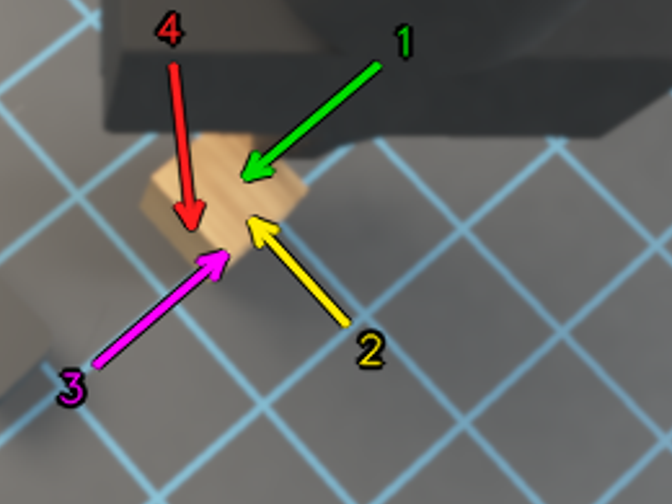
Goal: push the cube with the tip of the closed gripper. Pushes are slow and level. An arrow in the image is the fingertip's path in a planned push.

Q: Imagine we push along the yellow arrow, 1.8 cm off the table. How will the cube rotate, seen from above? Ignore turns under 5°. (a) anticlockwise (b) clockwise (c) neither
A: c
